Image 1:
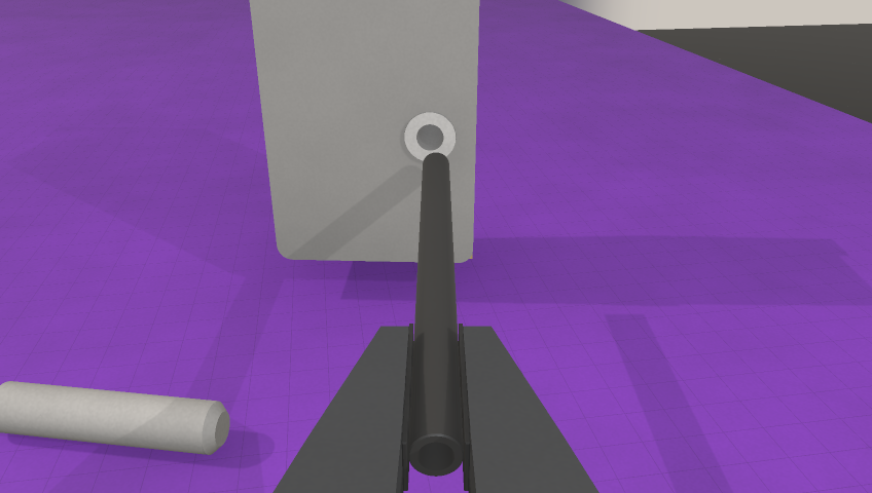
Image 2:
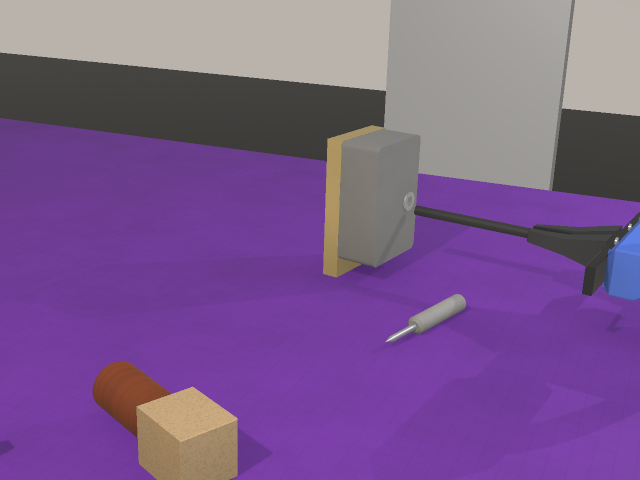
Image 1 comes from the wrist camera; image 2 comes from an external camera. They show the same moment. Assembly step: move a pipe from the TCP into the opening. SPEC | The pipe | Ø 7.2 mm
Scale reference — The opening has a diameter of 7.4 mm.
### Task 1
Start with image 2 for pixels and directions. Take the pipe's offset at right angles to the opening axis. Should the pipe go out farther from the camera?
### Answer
No
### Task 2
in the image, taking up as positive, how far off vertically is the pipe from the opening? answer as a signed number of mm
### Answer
-5.2 mm
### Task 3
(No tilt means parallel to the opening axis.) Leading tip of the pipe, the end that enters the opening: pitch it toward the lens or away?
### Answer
Away
